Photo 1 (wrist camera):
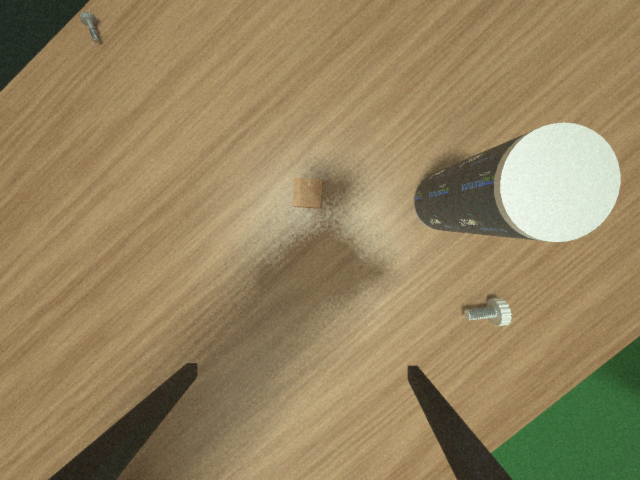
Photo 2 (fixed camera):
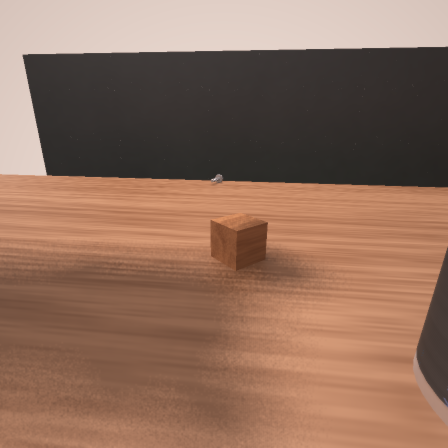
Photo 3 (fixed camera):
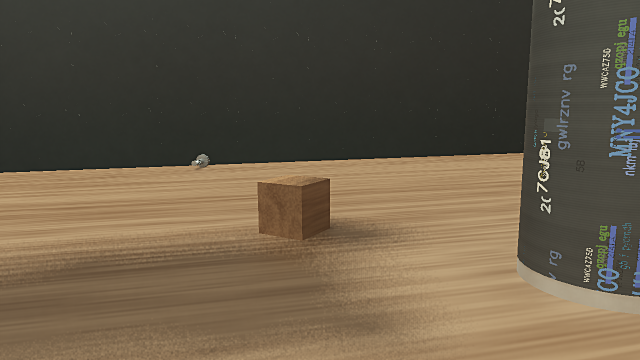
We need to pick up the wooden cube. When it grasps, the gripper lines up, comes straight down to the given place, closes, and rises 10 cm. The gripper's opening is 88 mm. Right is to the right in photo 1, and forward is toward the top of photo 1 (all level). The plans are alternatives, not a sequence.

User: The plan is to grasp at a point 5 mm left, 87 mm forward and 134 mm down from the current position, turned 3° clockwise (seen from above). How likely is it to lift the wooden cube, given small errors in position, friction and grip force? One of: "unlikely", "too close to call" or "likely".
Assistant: likely

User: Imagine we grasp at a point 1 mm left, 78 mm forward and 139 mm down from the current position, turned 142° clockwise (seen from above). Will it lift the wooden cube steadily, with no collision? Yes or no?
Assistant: No

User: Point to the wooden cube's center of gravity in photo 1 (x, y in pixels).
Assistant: [308, 193]

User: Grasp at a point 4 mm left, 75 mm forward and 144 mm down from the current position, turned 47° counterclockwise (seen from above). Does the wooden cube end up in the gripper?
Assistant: No

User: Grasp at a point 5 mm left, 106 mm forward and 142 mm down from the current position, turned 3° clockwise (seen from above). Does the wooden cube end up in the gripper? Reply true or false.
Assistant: false

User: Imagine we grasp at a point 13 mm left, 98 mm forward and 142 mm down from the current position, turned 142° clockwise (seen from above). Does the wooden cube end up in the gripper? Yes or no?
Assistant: No

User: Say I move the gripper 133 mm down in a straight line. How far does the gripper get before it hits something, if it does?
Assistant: All the way

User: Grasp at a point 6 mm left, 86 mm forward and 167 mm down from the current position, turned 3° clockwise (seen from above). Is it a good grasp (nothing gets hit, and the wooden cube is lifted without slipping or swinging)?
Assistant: No.

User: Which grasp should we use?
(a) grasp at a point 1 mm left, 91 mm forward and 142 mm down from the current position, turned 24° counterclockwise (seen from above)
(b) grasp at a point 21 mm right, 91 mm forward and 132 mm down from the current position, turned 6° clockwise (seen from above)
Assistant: (a)
